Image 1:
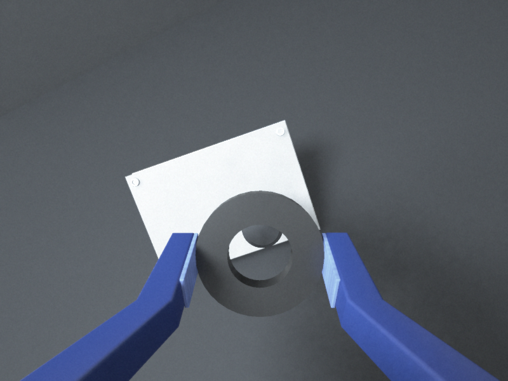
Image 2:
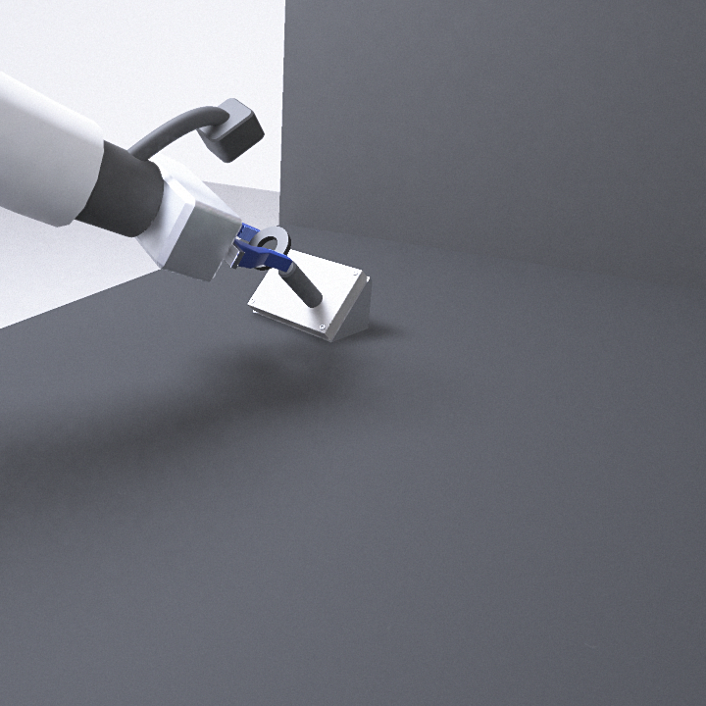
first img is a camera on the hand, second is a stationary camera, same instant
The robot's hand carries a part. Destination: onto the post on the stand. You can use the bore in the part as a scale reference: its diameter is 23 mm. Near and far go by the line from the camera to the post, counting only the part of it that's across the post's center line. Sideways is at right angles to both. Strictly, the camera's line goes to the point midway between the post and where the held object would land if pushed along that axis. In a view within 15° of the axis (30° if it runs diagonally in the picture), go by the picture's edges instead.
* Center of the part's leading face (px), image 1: (259, 250)
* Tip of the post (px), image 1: (262, 229)
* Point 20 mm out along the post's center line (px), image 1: (262, 242)
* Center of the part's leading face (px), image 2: (270, 250)
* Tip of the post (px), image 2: (286, 267)
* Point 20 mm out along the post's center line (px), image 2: (275, 255)
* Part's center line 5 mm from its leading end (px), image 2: (267, 247)
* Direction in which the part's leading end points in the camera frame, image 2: [0.40, 0.44, 0.80]
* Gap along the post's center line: 28.9 mm
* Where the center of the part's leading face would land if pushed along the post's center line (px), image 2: (285, 267)
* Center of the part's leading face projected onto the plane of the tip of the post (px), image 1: (259, 229)

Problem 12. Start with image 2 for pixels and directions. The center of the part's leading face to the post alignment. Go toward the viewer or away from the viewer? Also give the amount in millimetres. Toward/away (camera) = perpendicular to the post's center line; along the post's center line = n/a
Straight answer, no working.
1.1 mm toward

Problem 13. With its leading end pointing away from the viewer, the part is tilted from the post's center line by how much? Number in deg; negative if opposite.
0
